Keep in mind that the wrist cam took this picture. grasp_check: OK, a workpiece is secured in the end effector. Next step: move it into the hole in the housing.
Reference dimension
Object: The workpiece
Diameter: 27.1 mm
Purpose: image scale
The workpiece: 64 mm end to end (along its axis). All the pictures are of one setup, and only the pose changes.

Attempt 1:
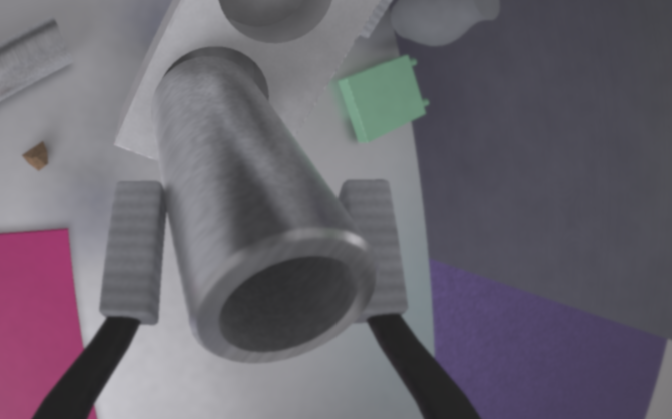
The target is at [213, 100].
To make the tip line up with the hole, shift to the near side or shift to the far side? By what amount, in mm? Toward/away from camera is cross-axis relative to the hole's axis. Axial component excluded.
0.5 mm to the far side
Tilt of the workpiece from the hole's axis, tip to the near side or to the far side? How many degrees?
4° to the near side
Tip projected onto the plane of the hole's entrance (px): [204, 101]
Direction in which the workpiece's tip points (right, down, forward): [-0.27, -0.57, 0.78]
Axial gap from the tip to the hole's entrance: 4.6 mm

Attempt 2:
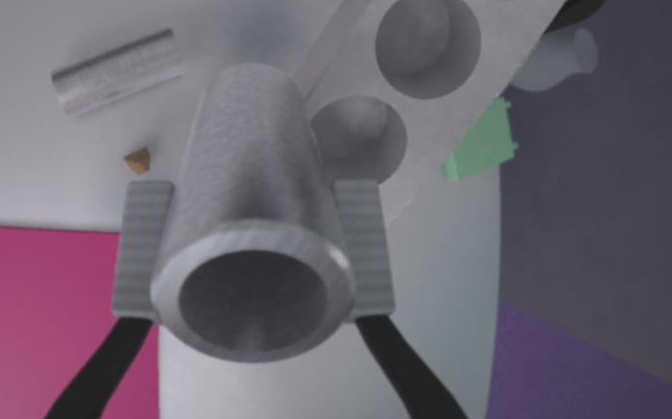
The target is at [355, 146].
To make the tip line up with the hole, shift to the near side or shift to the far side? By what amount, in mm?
16.5 mm to the far side
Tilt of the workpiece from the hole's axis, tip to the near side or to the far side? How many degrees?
0°
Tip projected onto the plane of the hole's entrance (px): [252, 114]
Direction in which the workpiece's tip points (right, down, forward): [-0.02, -0.54, 0.84]
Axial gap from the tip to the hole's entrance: 0.1 mm

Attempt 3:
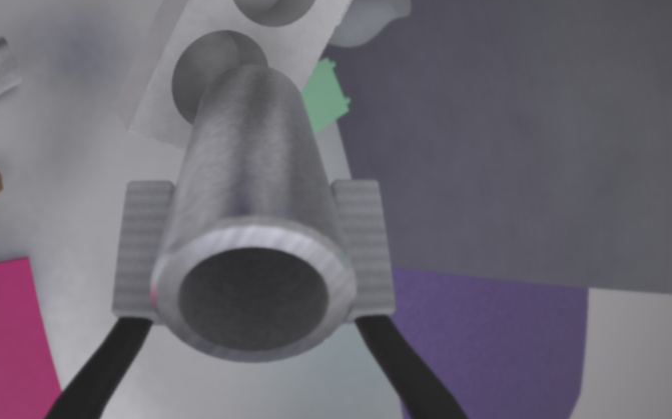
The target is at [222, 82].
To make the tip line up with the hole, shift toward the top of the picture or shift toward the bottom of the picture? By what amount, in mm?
5.4 mm up
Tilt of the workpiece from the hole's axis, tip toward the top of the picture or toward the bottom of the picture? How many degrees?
2° up
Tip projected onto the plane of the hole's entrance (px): [228, 99]
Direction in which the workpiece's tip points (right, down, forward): [-0.02, -0.53, 0.85]
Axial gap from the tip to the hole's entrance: 15.4 mm

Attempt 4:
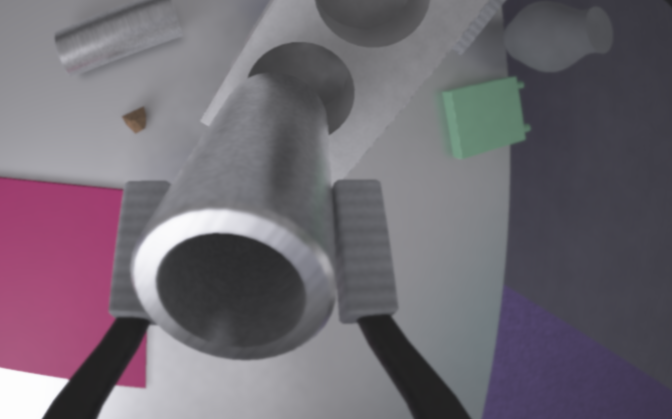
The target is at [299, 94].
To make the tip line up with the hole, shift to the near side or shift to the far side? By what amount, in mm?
5.2 mm to the near side
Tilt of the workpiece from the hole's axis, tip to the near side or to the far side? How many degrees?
6° to the far side
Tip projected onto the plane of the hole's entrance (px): [275, 110]
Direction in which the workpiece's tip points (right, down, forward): [0.11, -0.47, 0.87]
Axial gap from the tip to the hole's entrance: 8.8 mm

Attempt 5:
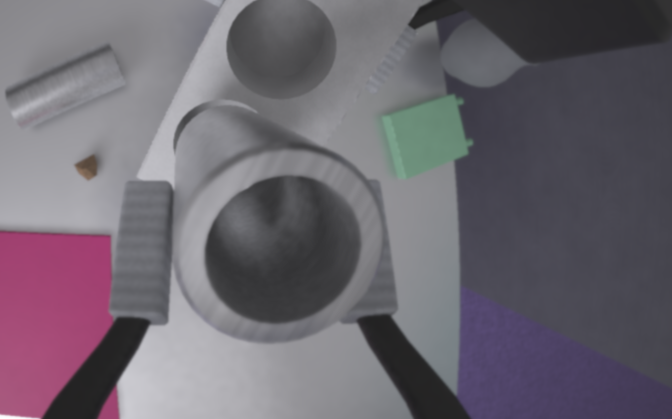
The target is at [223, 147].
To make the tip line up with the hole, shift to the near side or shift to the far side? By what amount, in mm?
3.8 mm to the far side
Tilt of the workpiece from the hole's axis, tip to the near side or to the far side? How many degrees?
18° to the far side
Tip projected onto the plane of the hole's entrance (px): [229, 135]
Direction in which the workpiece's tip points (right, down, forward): [-0.18, -0.26, 0.95]
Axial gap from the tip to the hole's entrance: 13.5 mm

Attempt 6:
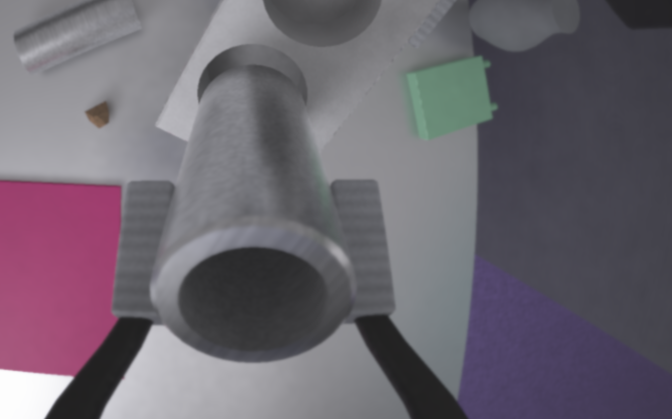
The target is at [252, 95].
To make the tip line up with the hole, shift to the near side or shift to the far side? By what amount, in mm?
2.1 mm to the near side
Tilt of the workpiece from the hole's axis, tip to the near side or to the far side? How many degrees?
6° to the far side
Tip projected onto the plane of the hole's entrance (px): [253, 103]
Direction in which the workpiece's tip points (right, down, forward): [-0.02, -0.53, 0.85]
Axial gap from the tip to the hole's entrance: 7.4 mm
